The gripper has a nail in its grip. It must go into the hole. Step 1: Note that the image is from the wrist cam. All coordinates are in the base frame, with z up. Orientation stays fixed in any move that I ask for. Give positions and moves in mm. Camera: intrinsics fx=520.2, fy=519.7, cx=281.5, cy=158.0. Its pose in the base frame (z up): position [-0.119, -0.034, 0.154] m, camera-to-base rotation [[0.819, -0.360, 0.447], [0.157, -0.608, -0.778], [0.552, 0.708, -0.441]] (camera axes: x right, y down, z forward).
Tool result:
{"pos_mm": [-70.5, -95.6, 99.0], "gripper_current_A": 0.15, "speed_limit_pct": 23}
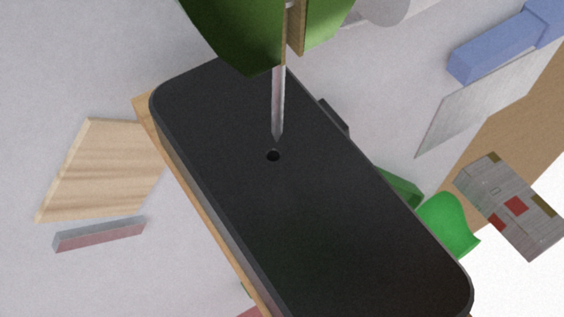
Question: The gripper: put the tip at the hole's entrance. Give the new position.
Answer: [-69.8, -101.8, 98.2]
